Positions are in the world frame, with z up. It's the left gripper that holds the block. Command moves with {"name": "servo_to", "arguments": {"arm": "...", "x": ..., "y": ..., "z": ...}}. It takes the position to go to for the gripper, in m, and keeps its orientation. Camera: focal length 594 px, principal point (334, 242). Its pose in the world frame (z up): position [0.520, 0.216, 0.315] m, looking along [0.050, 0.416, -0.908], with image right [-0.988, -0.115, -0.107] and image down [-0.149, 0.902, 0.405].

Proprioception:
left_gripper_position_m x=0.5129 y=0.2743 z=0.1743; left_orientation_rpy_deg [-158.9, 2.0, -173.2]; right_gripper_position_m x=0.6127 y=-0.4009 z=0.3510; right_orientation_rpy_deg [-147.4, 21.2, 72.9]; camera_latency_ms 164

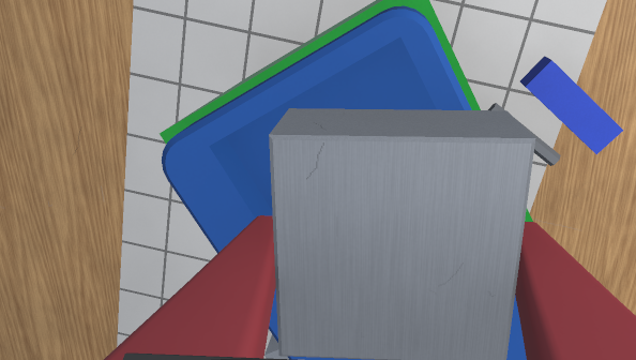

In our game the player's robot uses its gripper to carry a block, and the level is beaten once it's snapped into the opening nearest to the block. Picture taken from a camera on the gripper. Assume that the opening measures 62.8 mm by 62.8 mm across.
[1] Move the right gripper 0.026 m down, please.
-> {"name": "servo_to", "arguments": {"arm": "right", "x": 0.6127, "y": -0.4009, "z": 0.3250}}

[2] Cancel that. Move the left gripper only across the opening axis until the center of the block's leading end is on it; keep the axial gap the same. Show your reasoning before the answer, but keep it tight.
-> Now at x=0.5129 y=0.2743 z=0.1743
Move by x=0.0120 y=-0.0016 z=0.0000
x: 0.5129 + 0.0120 = 0.5249
y: 0.2743 - 0.0016 = 0.2727
z: 0.1743 + 0.0000 = 0.1743
Answer: {"name": "servo_to", "arguments": {"arm": "left", "x": 0.5249, "y": 0.2727, "z": 0.1743}}
